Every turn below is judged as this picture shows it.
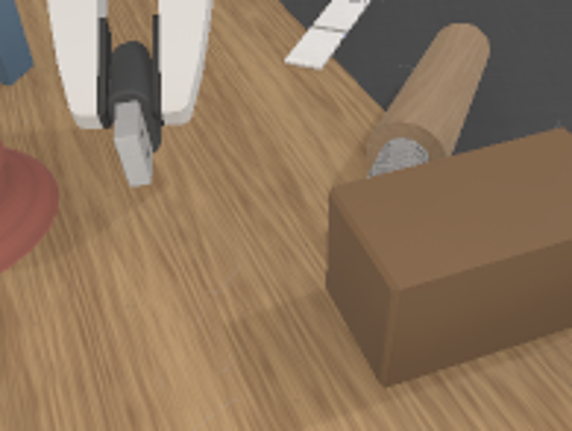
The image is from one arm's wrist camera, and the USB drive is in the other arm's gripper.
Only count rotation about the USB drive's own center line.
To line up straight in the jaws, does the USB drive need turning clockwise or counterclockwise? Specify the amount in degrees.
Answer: clockwise, 6 deg
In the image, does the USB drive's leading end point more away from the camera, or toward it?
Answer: toward
